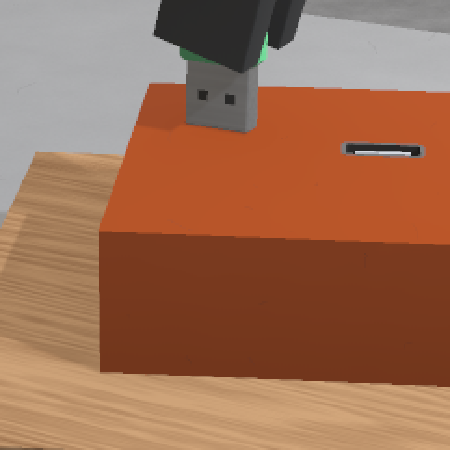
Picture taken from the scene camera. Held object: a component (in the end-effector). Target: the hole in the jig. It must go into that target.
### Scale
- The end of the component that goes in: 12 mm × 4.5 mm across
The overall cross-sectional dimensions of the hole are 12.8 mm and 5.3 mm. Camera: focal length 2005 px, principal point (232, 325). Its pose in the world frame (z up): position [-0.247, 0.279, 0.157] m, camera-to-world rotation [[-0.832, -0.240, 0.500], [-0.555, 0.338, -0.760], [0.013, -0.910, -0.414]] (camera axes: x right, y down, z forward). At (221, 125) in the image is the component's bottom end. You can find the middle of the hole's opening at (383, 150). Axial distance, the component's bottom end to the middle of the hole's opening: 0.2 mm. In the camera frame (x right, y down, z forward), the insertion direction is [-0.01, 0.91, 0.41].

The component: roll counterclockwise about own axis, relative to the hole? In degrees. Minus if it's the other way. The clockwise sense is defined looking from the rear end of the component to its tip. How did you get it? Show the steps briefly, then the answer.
Across its tip, its midline runs from (190, 120) to (252, 130)
Matched to the hole, that would run from (187, 124) to (255, 127)
So it's rolled about 21° clockwise
Answer: -21
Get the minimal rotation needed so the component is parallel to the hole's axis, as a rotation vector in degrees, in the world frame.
[-2, 0, 0]
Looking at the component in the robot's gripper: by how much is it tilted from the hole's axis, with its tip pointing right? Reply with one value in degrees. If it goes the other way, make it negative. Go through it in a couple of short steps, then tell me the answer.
Tip at (221, 125)
10 mm back along its center line: (222, 70)
If it were straight, that would be at (221, 70)
The difference has a component of 0.8 px right
At about 5.74 px/mm, that's 0.8 / 5.74 = 0.1 mm
Its rear end leans asin(0.1 / 10) = 1° that way, so its tip points left
Answer: -1
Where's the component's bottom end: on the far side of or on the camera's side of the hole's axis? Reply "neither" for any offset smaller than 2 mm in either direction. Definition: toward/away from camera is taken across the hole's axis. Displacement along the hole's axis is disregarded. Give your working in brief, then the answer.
Tip at (221, 125), hole at (383, 150)
Gap along the axis ≈ 0.2 mm
Pushed straight in, it lands at (221, 126)
Its miss has a component of 19.0 px away from the camera
Scale that way ≈ 1.89 px/mm
Offset = 19.0 / 1.89 = 10.1 mm
Answer: Far side
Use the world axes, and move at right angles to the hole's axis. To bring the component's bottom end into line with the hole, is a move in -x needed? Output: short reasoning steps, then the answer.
Move right ≈ 28.2 mm, along [-0.85, -0.52, 0.00]
Move away from the camera ≈ -10.0 mm, along [0.52, -0.85, 0.00]
x: 28.2 × -0.85 + -10.0 × 0.52 = -29.2 mm
Answer: Yes
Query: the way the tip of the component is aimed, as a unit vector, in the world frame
[0.00, 0.03, -1.00]
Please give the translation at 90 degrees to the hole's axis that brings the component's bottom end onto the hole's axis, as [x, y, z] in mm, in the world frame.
[-29.3, -6.1, 0.0]
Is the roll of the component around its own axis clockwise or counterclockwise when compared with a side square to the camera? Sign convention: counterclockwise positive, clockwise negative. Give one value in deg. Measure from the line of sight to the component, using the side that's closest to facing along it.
-24
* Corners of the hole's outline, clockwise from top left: (345, 143), (420, 146), (420, 156), (345, 153)
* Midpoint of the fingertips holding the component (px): (224, 37)
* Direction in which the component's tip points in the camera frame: [-0.03, 0.92, 0.39]
